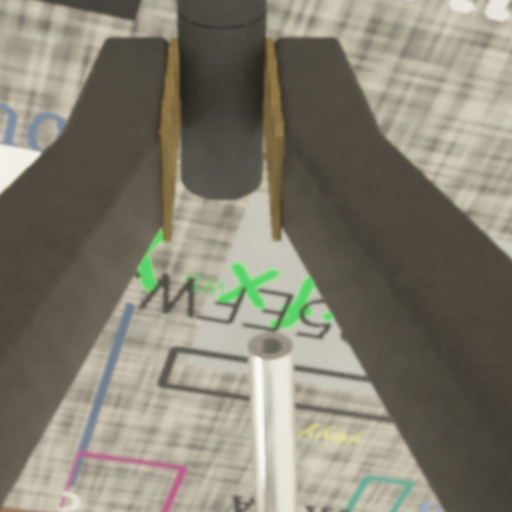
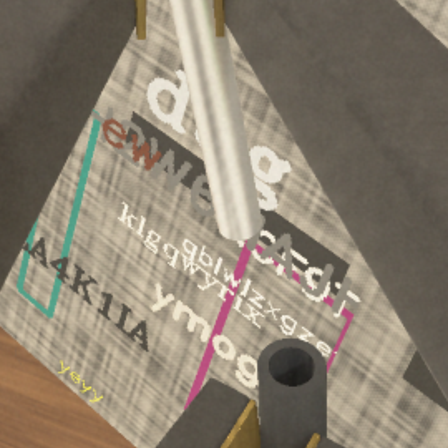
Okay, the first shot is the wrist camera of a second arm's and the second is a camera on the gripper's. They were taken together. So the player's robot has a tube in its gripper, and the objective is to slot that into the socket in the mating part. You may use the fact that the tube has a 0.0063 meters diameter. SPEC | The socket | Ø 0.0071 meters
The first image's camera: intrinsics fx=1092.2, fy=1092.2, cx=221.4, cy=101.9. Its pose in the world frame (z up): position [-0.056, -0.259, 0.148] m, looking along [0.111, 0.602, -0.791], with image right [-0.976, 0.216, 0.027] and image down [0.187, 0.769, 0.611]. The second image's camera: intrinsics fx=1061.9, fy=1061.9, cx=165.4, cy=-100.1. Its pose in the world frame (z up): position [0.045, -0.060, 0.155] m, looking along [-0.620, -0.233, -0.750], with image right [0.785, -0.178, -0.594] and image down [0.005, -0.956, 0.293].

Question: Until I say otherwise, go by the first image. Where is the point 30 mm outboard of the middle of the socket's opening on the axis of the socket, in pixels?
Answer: (221, 351)
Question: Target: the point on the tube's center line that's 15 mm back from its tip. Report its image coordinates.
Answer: (273, 431)
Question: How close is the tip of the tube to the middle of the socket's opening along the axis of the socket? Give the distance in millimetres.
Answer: 27.0 mm
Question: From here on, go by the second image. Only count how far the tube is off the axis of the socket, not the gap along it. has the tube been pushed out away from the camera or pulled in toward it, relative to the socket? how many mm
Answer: pushed out away from the camera, 1.8 mm
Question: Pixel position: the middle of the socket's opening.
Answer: (291, 366)
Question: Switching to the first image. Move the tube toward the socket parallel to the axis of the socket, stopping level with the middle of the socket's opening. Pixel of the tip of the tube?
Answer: (275, 185)
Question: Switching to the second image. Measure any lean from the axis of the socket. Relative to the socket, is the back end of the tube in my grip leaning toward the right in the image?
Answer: No
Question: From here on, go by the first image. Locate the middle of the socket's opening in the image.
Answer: (221, 176)
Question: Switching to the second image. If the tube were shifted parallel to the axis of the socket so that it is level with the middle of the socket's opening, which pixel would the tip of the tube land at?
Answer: (246, 356)
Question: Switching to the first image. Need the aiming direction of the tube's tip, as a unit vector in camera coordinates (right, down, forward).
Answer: [-0.05, -0.91, -0.41]
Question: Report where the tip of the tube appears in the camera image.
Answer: (270, 345)
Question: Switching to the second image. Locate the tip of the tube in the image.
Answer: (239, 223)
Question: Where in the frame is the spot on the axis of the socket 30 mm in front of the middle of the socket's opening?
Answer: (288, 215)
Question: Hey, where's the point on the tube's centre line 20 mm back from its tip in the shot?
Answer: (218, 117)
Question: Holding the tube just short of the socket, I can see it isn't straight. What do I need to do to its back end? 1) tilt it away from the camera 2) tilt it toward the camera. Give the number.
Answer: 1
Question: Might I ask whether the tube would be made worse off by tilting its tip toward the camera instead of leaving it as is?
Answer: No
